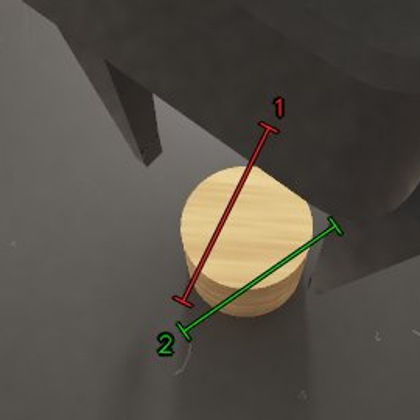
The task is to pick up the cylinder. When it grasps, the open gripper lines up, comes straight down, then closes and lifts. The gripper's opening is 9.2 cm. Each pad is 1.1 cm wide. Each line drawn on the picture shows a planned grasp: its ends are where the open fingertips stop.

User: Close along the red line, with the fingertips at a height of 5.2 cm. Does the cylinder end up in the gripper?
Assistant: No.
